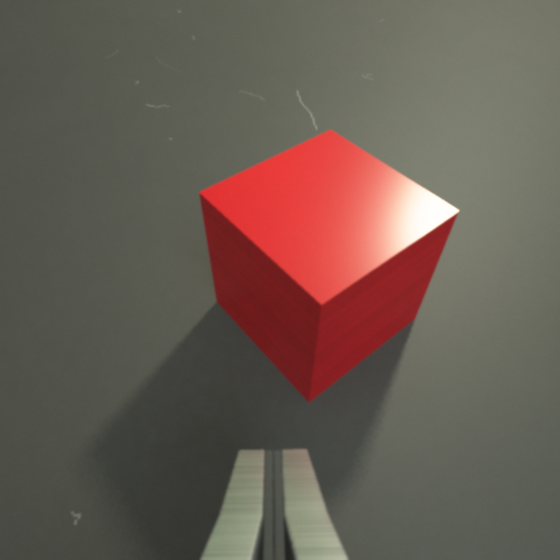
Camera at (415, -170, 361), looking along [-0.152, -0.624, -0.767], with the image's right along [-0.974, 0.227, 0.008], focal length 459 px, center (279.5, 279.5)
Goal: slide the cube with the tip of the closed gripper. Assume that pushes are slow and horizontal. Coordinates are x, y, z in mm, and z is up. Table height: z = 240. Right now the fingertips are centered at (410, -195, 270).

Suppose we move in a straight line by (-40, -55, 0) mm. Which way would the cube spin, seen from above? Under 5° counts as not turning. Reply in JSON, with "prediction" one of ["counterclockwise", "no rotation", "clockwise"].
{"prediction": "counterclockwise"}
